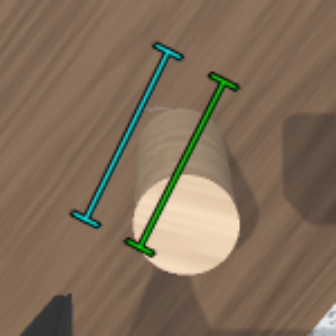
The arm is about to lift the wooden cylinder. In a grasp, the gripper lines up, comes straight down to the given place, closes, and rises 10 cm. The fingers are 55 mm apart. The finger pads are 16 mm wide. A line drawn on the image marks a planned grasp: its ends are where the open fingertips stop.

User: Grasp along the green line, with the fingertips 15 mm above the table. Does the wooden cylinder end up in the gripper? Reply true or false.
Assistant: true
